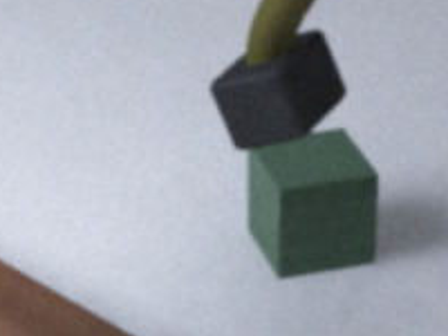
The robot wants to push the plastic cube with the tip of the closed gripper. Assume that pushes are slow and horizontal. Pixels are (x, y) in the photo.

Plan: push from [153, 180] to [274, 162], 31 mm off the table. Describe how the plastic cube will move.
It slides, and turns clockwise by about 20° (seen from above).
